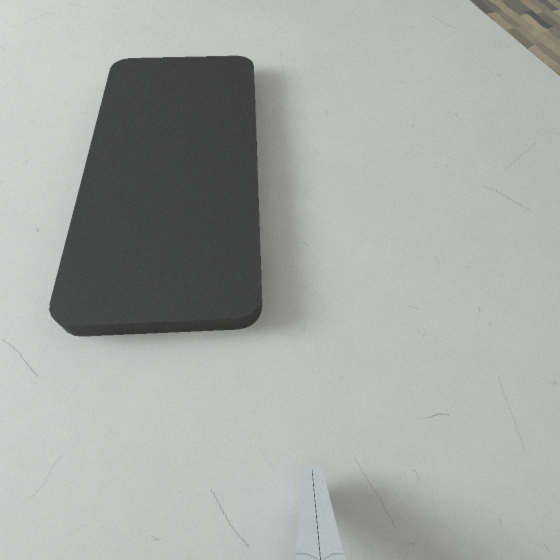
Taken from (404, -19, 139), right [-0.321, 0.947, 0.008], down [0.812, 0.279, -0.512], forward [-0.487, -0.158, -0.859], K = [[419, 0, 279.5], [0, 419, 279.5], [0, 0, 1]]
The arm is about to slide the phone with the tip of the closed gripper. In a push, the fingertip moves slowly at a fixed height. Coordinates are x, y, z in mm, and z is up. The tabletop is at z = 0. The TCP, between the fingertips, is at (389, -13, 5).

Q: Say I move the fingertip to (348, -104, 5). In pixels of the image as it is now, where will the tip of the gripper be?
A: (107, 277)

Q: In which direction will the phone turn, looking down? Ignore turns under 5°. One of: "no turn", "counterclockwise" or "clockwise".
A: clockwise

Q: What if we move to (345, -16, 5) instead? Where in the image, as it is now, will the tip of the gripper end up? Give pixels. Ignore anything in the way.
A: (338, 341)

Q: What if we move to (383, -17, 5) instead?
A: (303, 452)
